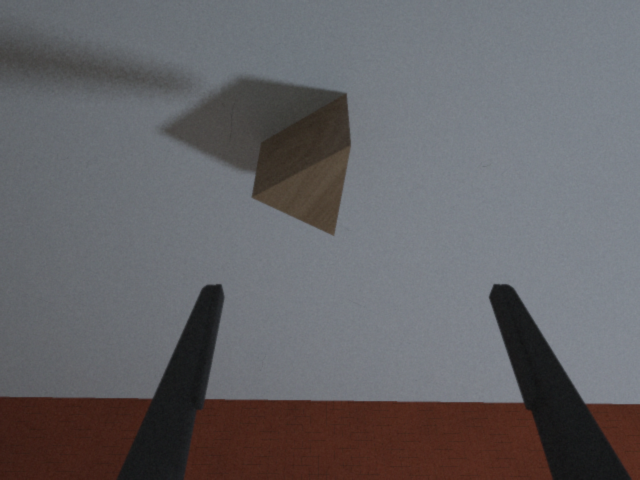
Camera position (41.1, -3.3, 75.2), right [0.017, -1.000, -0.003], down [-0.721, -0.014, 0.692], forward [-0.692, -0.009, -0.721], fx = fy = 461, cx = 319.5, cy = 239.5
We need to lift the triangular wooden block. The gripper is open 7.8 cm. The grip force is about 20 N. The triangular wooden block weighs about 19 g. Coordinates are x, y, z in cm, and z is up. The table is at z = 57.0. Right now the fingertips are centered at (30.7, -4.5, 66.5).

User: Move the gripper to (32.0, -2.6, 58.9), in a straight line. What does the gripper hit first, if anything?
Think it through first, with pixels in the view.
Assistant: Path of the gripper's tip: (356, 289) to (300, 117)
Height above the table: 9.5 cm to 1.9 cm
Nothing is in the way.
Answer: Nothing

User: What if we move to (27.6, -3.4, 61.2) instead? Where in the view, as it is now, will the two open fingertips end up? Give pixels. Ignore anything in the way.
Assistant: (226, 239) and (411, 239)

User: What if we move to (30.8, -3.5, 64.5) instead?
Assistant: (201, 238) and (444, 238)
